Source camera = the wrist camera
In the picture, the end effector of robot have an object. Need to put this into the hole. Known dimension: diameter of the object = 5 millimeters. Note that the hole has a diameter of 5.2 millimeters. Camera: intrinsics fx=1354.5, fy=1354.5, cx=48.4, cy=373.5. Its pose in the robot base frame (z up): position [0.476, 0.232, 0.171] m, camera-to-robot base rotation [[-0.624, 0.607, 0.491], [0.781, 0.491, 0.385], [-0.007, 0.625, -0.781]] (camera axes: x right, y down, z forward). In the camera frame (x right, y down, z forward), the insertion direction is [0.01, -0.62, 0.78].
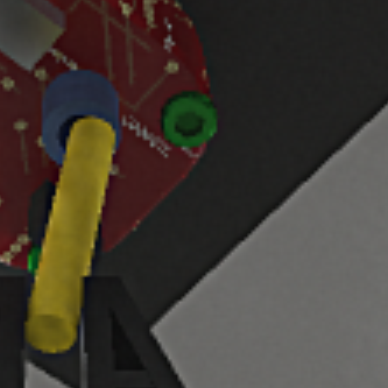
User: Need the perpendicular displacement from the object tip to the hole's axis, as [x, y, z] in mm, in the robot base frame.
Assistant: [1.6, -0.3, 0.0]
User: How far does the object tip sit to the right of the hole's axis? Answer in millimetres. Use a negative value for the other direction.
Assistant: 1.3
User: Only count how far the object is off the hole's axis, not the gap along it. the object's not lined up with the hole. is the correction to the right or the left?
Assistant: to the left
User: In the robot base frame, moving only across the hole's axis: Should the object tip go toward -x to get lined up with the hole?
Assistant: no
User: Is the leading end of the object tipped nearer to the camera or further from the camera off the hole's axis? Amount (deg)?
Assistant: 8 degrees nearer
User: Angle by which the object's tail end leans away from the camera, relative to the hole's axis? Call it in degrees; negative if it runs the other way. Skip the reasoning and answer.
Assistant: 8
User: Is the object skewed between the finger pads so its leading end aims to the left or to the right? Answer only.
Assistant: right
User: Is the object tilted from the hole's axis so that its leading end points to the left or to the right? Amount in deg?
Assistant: 9 degrees right
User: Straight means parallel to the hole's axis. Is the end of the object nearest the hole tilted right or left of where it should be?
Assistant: right
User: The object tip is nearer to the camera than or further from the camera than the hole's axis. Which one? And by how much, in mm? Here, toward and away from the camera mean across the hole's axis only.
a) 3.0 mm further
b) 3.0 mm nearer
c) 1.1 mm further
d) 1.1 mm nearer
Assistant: d
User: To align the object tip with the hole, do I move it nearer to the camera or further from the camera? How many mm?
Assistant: 1.1 mm further
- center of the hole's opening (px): (81, 135)
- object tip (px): (92, 136)
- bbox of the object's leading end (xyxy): [70, 117, 115, 154]
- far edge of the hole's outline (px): (81, 156)
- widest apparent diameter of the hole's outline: 47 px
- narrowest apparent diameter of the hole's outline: 41 px
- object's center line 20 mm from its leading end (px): (66, 257)
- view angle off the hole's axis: 29 degrees
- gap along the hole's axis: 2.2 mm
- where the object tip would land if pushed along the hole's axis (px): (92, 126)
